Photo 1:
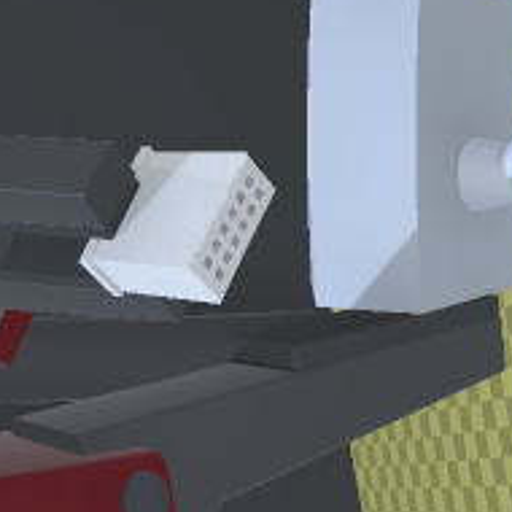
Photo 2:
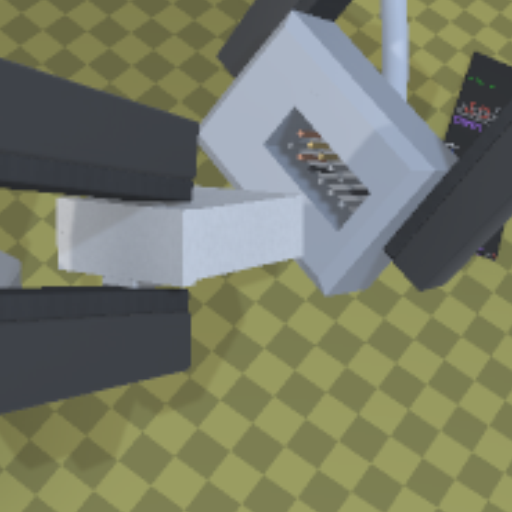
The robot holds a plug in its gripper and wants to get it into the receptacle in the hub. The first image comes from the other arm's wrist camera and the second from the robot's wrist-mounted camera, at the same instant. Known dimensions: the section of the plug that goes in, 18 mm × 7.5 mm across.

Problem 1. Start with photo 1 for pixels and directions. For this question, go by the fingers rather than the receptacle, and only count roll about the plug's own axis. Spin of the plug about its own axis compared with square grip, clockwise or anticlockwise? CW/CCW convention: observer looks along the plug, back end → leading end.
clockwise

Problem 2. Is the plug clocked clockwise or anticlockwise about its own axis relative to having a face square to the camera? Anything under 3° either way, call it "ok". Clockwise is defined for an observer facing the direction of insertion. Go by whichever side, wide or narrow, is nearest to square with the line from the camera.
anticlockwise

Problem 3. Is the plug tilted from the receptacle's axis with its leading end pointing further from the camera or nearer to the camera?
nearer

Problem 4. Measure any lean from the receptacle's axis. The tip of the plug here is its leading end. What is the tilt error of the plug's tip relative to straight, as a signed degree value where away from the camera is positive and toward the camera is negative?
-6°

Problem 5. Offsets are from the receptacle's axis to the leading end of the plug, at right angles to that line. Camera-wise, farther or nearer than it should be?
Farther

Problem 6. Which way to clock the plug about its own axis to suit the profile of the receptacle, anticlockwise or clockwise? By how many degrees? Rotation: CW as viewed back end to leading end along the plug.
41° clockwise

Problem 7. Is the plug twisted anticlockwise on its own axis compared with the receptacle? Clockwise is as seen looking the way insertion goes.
yes
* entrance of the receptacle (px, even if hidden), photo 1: (361, 172)
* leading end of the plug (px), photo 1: (233, 227)
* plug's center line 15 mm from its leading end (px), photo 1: (165, 223)
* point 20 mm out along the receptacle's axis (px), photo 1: (239, 170)
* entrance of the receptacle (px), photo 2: (315, 168)
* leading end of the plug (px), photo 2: (246, 219)
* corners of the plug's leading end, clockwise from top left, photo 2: (193, 185), (304, 194), (303, 256), (192, 243)
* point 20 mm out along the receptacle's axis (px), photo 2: (242, 164)
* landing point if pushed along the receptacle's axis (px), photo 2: (333, 216)
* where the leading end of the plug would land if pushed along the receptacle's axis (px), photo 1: (376, 233)

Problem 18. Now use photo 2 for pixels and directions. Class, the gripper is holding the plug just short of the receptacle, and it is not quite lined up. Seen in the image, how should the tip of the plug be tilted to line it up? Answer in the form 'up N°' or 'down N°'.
down 4°

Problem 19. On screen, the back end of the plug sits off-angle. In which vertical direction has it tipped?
Down
